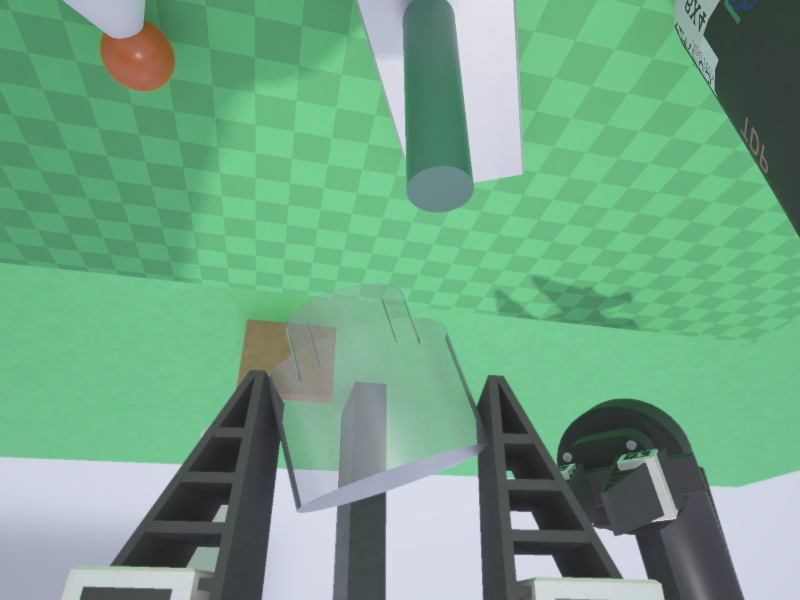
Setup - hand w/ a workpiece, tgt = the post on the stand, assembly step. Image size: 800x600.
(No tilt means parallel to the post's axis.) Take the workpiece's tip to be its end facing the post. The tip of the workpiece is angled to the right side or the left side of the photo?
It is angled to the left side.
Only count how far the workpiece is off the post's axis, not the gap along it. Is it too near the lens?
No
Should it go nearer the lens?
Yes
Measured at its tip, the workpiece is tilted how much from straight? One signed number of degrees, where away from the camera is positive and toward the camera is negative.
-7°
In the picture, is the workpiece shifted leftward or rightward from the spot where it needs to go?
It's shifted leftward.
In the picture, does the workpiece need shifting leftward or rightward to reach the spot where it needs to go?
It needs shifting rightward.
